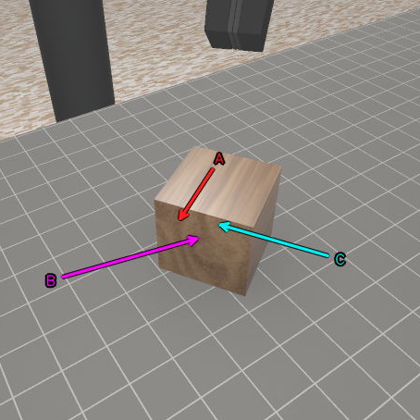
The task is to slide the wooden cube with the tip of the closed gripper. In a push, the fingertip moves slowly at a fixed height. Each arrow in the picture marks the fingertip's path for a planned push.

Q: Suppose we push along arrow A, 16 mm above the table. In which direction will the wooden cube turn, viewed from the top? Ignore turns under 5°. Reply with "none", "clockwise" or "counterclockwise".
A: counterclockwise
